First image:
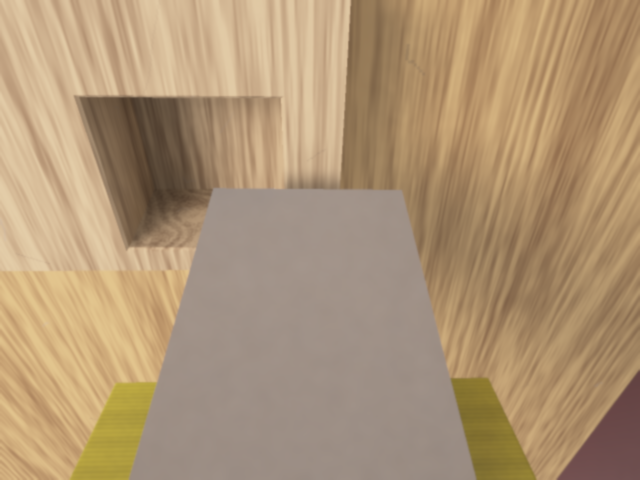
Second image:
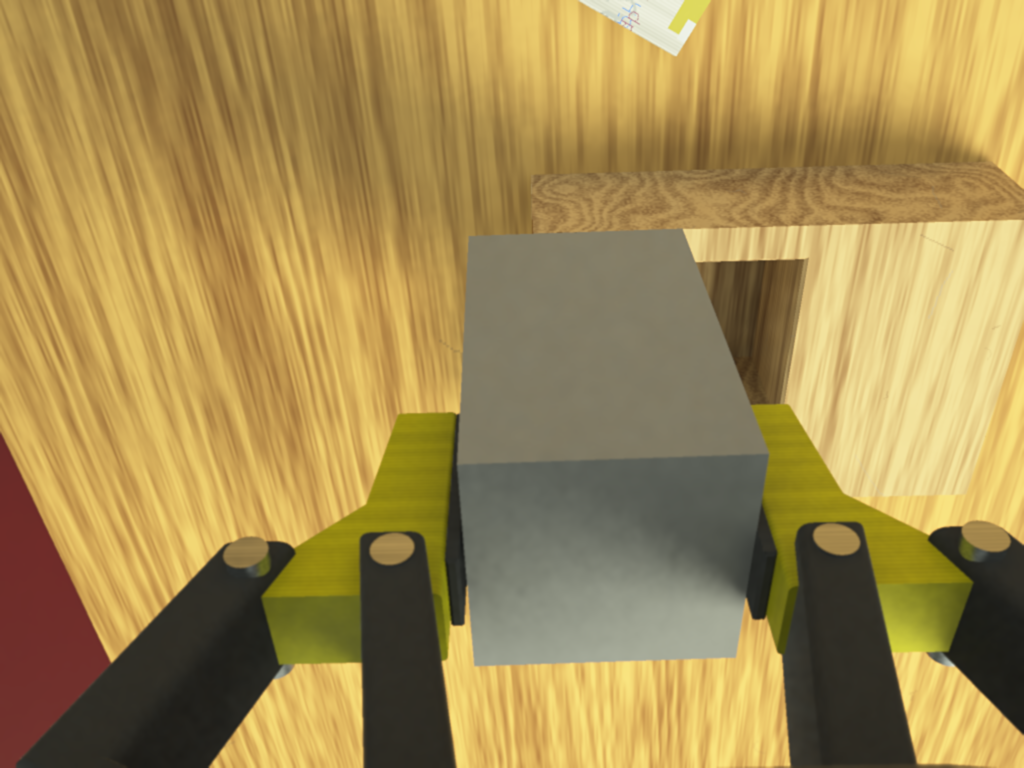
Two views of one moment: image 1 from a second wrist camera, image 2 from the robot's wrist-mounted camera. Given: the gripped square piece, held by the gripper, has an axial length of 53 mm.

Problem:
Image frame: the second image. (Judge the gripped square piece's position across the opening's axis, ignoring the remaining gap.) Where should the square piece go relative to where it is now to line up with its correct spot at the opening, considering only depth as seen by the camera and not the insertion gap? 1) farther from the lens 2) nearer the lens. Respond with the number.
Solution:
1
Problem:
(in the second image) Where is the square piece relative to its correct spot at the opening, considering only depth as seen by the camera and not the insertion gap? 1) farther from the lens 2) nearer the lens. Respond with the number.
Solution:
2
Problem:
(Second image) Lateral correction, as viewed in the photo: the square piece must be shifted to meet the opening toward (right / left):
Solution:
Right
